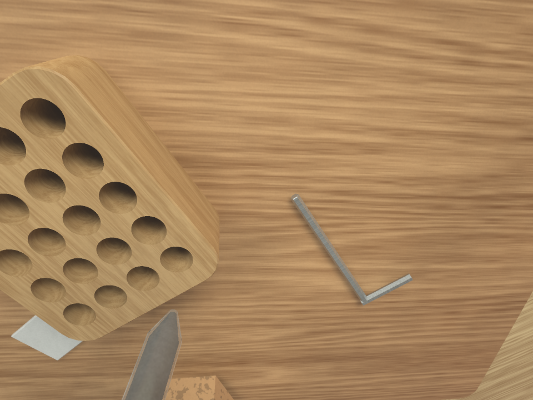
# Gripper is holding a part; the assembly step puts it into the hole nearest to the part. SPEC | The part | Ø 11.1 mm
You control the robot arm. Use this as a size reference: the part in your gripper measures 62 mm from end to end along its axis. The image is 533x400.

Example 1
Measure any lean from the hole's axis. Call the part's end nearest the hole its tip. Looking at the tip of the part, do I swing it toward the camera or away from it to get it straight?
Away
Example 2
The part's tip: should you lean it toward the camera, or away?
away
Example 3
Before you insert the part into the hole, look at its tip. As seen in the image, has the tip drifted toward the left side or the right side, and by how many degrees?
The right side, 8 degrees
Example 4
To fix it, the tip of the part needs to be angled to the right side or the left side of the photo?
It needs to be angled to the left side.
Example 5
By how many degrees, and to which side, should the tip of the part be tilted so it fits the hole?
8° to the left
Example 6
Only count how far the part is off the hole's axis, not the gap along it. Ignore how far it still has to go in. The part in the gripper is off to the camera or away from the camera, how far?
Away from the camera, 4 mm.
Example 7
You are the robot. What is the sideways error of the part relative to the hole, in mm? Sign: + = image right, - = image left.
+2 mm
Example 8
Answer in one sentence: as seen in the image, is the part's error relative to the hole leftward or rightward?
Its error is rightward.
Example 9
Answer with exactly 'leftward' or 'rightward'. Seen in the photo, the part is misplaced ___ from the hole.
rightward
